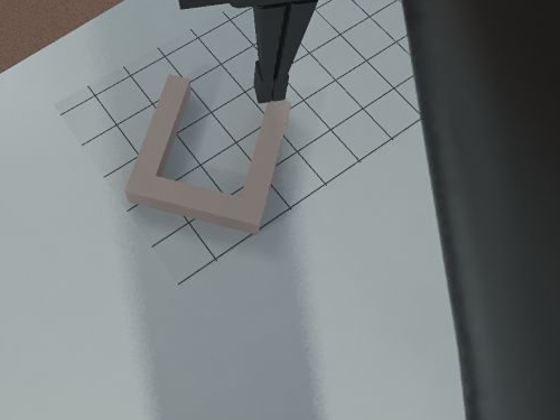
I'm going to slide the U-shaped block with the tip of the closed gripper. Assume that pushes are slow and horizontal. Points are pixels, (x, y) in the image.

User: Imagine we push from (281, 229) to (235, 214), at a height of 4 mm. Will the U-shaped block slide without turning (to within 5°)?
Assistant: No.
